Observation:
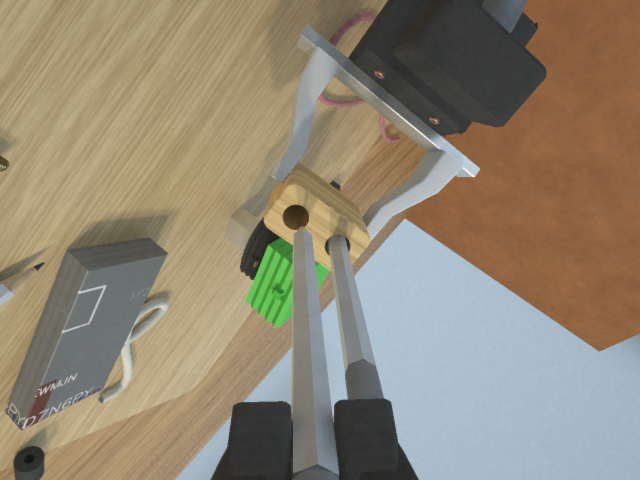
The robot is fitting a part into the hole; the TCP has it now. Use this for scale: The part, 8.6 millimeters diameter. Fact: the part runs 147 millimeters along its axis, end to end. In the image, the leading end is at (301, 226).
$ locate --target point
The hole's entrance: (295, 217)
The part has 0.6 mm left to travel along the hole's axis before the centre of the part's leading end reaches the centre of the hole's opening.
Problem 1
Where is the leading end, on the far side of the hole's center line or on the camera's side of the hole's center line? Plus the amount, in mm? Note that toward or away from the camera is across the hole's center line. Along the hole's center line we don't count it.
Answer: 3.7 mm to the far side
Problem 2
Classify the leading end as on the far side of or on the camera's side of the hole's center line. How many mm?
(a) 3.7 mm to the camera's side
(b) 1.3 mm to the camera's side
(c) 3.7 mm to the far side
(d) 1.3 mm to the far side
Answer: c
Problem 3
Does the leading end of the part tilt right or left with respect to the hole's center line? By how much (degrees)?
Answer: 2° left
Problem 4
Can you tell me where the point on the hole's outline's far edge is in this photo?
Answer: (295, 230)
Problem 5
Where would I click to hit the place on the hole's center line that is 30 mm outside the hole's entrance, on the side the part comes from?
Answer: (293, 240)
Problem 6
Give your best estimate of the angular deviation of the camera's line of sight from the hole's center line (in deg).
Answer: 17
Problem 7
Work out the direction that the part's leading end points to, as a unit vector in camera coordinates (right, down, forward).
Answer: [-0.06, -0.35, 0.94]
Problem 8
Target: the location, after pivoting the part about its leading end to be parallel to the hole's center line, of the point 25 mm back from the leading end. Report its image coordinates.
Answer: (300, 246)
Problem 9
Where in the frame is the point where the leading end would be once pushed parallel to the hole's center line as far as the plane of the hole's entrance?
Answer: (301, 225)
